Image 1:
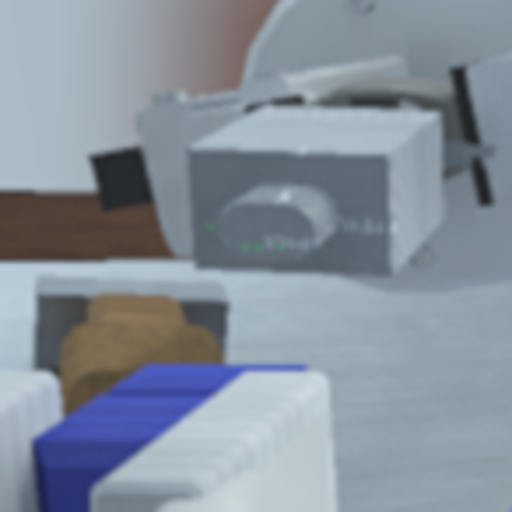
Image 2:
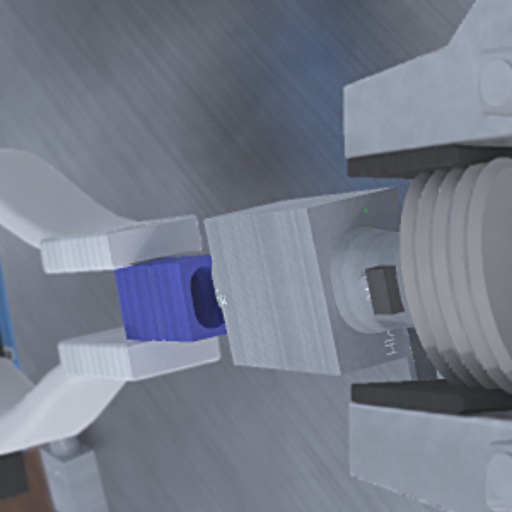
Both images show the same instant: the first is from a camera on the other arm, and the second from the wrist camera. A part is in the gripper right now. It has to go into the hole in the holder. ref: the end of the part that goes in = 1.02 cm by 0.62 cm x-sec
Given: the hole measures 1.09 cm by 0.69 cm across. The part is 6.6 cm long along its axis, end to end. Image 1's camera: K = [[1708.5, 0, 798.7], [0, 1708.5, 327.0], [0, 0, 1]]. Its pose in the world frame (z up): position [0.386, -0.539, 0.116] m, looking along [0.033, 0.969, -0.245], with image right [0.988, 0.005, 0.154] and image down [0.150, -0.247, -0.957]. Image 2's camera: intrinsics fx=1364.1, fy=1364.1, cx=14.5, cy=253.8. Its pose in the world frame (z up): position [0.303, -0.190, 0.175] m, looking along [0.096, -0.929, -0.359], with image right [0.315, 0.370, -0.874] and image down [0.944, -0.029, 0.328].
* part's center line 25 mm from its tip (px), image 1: [331, 181]
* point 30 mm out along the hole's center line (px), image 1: [324, 341]
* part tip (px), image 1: [267, 231]
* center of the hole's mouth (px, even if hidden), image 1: [232, 417]
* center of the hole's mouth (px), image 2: [209, 297]
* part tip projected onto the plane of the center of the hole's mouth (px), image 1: [172, 281]
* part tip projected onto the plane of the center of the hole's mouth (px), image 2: [143, 285]
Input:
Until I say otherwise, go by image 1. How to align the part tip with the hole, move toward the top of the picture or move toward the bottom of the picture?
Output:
down
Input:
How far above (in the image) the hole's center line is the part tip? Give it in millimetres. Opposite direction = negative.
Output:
12
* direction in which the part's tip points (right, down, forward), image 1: [0.00, 0.29, -0.96]
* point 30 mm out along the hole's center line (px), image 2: [313, 295]
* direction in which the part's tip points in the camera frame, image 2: [-0.33, 0.03, 0.94]
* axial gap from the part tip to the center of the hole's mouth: 27 mm
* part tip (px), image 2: [231, 282]
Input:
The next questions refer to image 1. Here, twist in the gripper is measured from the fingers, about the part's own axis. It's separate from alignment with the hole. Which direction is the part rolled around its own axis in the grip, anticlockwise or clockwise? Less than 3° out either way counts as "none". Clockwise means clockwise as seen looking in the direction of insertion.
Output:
anticlockwise
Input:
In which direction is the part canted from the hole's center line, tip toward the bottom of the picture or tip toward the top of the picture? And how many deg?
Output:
4° down
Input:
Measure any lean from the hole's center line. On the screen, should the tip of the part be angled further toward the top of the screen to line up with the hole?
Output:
Yes
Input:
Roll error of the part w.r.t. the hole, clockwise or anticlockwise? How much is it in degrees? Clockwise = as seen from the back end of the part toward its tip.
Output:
2° anticlockwise
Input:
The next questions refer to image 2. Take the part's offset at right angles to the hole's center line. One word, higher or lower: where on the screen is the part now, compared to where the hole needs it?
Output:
higher
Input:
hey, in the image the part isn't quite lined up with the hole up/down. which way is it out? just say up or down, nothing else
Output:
up
